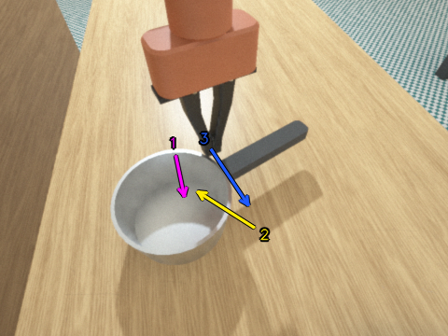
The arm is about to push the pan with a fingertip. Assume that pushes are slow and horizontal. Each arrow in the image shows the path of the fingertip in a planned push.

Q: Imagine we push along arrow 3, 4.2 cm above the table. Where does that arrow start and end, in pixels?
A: From (211, 149) to (248, 204)

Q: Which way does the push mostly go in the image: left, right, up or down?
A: down

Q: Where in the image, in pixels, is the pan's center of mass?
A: (185, 204)

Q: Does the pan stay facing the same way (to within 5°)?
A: No
